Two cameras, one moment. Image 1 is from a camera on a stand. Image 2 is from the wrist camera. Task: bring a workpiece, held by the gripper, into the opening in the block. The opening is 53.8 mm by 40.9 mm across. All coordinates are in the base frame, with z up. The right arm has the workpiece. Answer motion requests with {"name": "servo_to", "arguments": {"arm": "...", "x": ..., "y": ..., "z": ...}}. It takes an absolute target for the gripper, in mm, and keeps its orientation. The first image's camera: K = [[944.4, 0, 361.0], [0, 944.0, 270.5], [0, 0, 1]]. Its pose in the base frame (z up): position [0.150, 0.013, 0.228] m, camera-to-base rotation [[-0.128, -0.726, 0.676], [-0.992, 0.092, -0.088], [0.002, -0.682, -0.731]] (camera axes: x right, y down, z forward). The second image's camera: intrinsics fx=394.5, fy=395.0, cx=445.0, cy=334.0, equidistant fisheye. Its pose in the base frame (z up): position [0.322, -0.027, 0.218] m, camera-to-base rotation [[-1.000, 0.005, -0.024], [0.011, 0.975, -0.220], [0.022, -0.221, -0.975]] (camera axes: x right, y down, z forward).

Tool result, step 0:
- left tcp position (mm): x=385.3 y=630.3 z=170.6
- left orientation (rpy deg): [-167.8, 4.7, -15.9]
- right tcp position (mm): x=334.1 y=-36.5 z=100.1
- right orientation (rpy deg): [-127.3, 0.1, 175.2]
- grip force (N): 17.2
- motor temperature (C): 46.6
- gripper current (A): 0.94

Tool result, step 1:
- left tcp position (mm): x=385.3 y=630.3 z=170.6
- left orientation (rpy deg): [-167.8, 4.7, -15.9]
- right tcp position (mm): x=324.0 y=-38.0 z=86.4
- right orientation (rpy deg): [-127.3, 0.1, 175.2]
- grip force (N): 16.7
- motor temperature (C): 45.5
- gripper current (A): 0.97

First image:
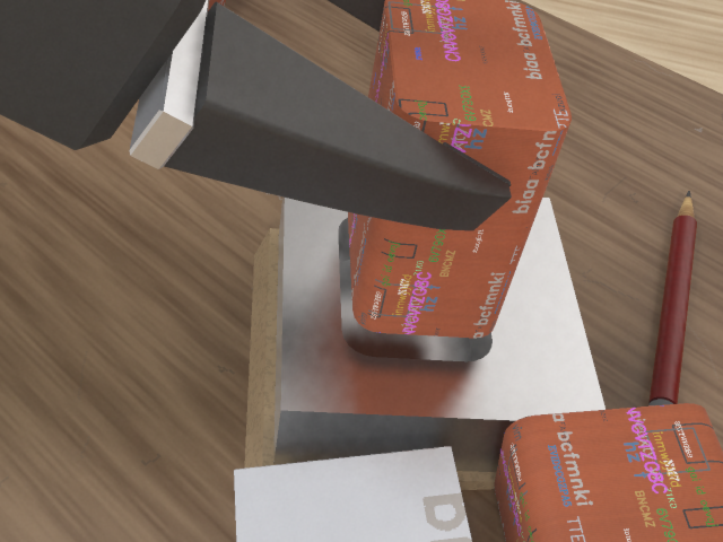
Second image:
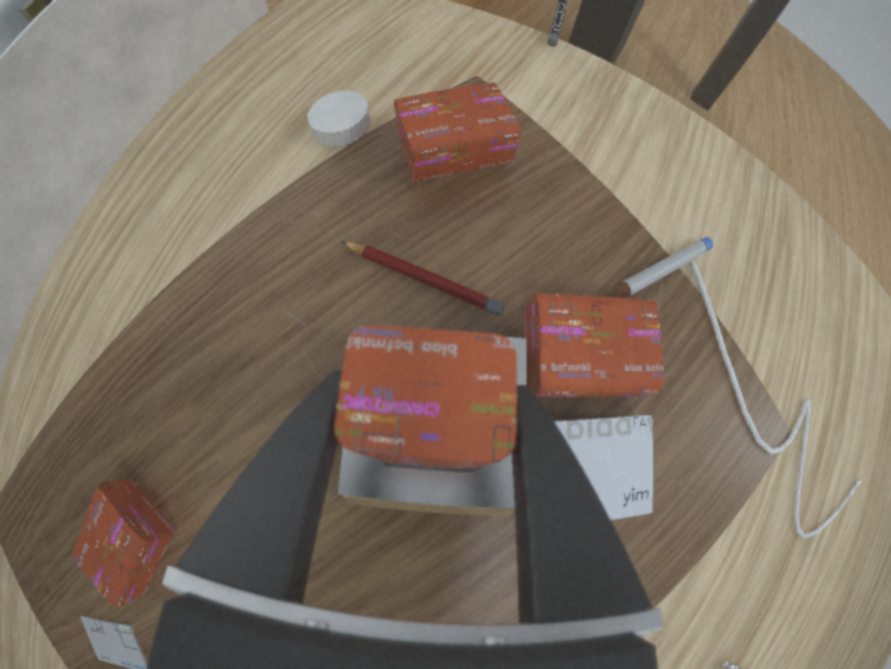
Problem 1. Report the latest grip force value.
16.7 N
